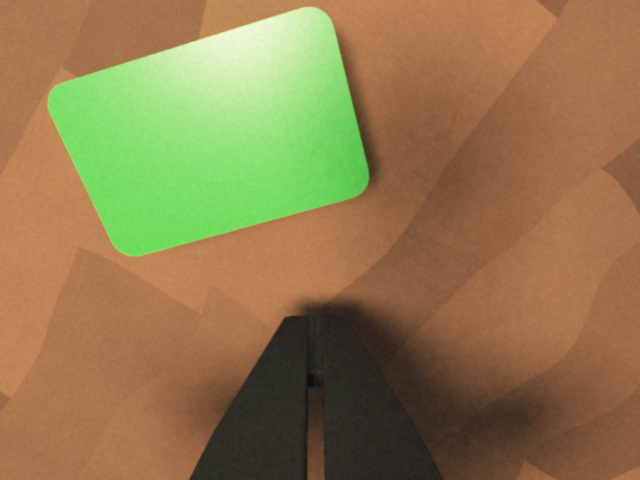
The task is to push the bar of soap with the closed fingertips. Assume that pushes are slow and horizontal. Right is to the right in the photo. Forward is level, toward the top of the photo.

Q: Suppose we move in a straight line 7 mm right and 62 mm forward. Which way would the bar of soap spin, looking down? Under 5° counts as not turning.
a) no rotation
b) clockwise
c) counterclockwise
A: c

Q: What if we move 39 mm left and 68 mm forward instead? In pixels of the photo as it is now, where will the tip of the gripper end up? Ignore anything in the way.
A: [173, 109]

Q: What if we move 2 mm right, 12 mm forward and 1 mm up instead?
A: [322, 290]
